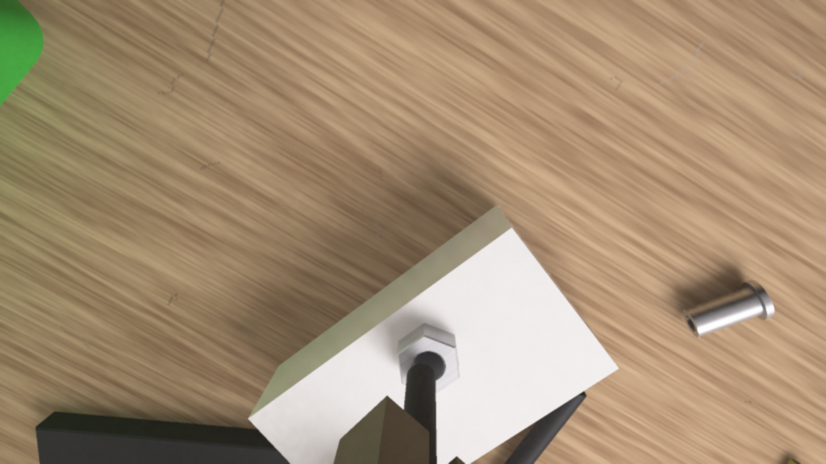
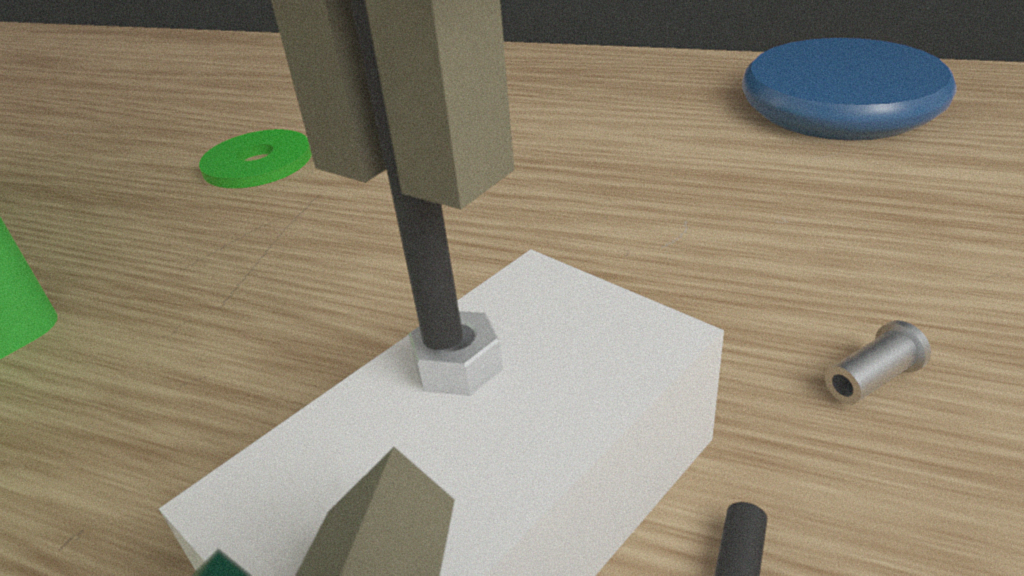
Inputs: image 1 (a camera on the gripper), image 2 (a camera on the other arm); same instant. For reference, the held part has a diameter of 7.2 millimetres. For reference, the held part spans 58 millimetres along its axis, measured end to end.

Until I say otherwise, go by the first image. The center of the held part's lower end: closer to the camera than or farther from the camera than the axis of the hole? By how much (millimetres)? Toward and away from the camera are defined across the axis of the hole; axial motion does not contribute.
2.0 mm farther
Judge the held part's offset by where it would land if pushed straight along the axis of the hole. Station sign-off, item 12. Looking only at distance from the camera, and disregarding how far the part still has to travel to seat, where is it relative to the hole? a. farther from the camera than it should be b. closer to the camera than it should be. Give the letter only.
a
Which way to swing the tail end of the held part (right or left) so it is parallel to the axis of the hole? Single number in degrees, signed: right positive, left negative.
0
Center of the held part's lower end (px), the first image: (421, 377)
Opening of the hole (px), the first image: (428, 366)
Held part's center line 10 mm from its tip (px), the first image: (420, 399)
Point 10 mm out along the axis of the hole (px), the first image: (428, 387)
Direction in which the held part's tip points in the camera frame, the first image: [0.03, -0.24, 0.97]
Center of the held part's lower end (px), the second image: (442, 336)
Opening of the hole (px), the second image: (452, 335)
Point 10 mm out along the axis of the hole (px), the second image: (444, 290)
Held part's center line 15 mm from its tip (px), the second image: (429, 266)
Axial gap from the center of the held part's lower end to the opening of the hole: 1.8 mm
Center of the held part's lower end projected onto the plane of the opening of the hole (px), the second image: (444, 344)
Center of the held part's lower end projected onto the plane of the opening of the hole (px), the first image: (421, 373)
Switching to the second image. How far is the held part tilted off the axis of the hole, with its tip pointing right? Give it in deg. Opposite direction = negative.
0
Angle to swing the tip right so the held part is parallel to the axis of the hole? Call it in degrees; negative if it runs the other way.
0
